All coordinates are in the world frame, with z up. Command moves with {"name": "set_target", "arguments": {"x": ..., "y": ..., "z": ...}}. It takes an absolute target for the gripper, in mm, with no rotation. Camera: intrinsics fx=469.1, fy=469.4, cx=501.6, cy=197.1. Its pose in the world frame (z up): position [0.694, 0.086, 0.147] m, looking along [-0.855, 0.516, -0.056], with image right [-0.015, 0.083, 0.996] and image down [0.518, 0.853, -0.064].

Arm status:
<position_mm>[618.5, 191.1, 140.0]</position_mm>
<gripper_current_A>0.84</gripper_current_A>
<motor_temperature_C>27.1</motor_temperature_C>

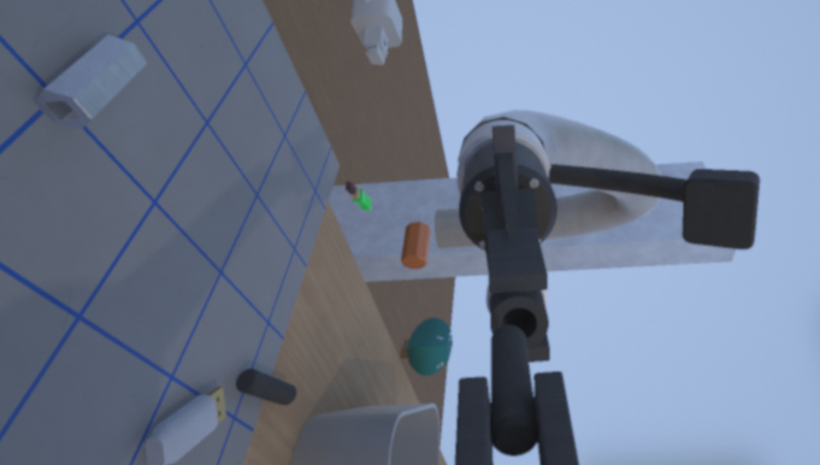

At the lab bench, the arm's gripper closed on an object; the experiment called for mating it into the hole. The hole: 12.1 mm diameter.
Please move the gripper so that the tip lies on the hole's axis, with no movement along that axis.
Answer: {"name": "set_target", "arguments": {"x": 618.2, "y": 191.1, "z": 144.1}}

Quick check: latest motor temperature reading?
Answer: 27.1 C
